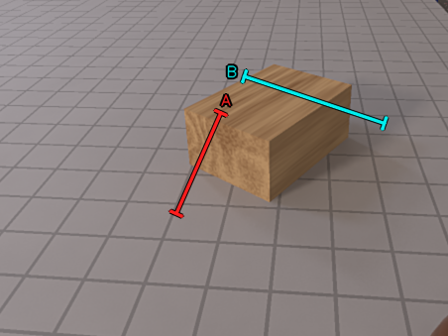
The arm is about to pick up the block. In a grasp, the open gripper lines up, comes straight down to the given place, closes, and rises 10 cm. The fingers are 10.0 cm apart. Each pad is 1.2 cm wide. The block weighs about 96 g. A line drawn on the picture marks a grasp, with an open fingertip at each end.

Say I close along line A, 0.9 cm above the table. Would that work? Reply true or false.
false
